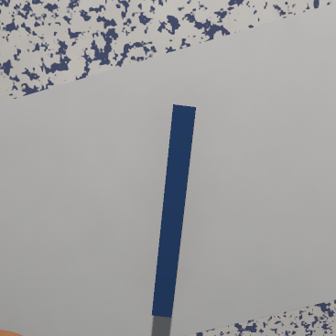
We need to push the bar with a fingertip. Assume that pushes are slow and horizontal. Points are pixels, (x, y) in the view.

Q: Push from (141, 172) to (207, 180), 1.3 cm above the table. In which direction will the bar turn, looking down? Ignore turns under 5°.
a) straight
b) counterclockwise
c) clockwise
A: c
